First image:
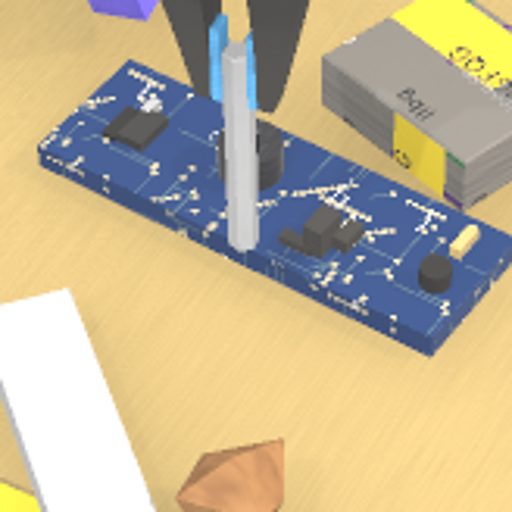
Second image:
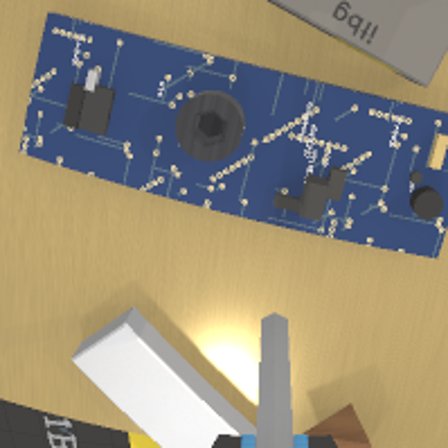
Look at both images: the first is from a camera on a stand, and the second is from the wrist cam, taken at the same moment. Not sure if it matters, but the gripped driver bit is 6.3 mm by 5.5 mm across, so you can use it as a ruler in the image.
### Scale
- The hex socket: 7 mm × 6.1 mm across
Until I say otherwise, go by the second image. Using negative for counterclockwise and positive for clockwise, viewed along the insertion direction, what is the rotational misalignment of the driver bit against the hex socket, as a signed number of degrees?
-14°
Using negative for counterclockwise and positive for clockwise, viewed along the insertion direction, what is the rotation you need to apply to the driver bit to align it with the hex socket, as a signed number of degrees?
+14°
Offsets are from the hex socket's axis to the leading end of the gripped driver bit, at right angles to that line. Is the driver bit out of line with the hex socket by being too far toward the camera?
No
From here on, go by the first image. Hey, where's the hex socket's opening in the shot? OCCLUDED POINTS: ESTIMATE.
(250,141)
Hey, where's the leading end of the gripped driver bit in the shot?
(243,242)
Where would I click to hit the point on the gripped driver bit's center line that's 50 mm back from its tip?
(238,63)
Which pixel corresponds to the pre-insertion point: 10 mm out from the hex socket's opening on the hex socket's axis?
(249,108)
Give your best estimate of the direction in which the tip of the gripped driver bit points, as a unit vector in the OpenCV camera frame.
[0.02, 0.70, 0.71]
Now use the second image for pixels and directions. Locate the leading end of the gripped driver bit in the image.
(274,324)
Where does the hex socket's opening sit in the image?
(208,128)
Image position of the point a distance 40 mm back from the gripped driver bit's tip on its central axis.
(274,441)
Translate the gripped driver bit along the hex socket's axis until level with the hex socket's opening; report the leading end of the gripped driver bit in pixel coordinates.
(274,300)
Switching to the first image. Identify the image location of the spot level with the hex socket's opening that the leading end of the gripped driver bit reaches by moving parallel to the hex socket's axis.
(245,281)
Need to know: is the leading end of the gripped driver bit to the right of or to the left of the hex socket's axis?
left
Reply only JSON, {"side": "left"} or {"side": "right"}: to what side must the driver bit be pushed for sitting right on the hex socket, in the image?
{"side": "right"}
